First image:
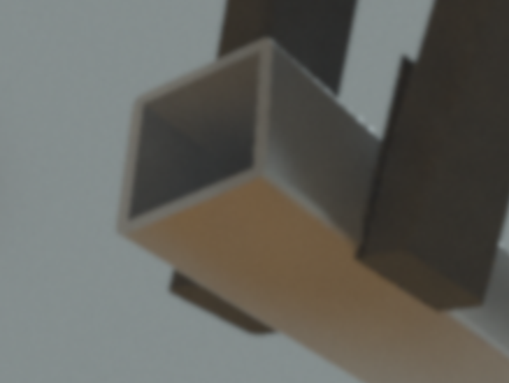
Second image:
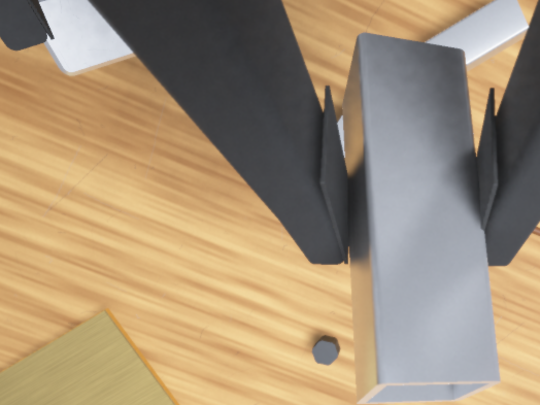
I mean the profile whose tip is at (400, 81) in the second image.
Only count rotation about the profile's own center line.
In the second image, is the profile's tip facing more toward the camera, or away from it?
Away
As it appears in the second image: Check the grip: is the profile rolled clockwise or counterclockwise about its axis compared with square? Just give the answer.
Clockwise
